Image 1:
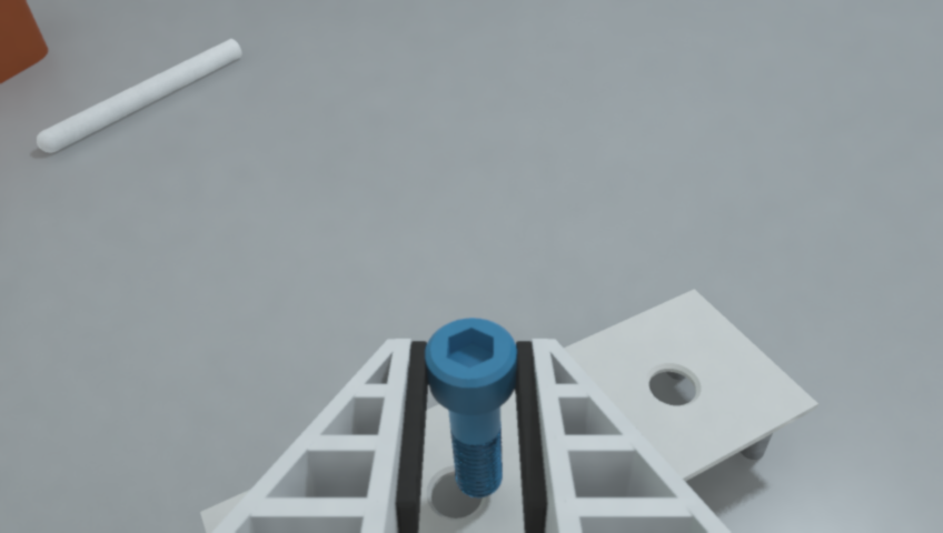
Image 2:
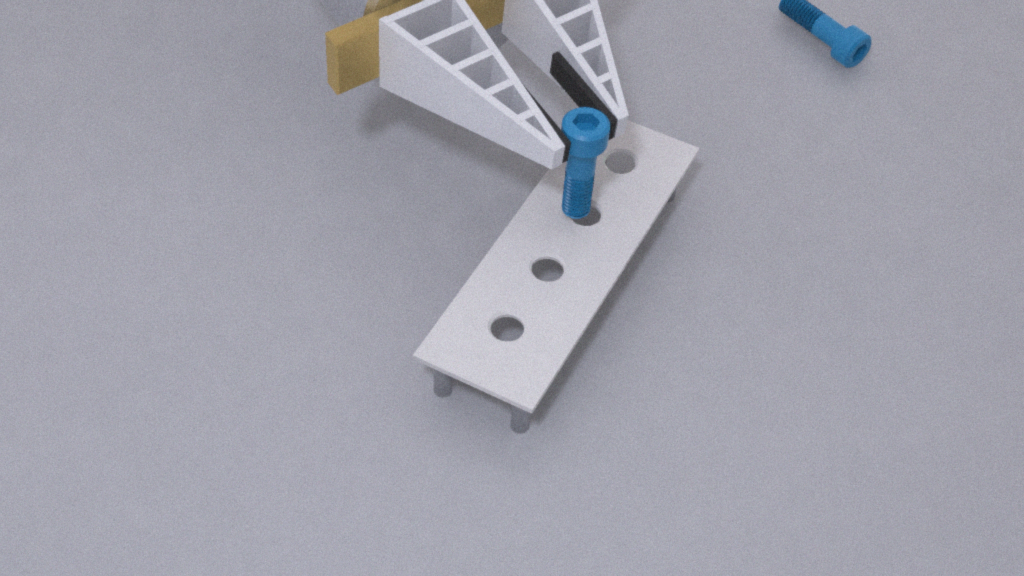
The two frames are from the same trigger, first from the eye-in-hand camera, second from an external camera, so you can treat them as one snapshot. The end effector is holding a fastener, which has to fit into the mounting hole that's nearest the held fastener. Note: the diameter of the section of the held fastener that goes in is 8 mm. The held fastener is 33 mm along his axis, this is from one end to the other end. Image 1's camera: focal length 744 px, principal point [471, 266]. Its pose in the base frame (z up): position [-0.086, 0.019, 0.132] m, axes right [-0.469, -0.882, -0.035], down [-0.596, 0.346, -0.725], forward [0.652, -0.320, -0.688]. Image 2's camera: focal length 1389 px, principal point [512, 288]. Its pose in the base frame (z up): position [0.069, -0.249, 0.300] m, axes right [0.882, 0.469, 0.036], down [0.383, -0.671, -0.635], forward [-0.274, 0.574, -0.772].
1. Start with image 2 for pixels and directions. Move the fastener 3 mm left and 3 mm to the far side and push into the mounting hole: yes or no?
No. That move goes the wrong way. Move the fastener 3 mm right and 3 mm to the far side. Then push it straight in.
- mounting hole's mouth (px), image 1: [456, 491]
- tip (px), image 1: [479, 477]
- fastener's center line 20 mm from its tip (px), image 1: [474, 404]
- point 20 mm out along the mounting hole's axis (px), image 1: [450, 423]
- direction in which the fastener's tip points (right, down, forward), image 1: [0.04, 0.73, 0.68]
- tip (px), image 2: [575, 208]
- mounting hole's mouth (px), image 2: [585, 212]
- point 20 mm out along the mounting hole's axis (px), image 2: [591, 161]
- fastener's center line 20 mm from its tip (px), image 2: [582, 157]
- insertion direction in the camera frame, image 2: [-0.04, 0.63, 0.77]
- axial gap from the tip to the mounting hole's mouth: 4 mm
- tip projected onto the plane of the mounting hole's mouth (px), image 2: [574, 218]
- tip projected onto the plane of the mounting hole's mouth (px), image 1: [479, 489]
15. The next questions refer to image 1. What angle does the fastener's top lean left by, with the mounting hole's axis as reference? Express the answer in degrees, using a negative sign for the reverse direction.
0
